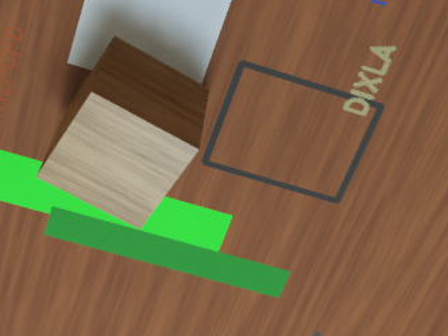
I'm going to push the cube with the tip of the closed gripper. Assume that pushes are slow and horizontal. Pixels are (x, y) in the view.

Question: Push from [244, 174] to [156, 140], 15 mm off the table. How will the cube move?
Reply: It slides along with almost no turn.
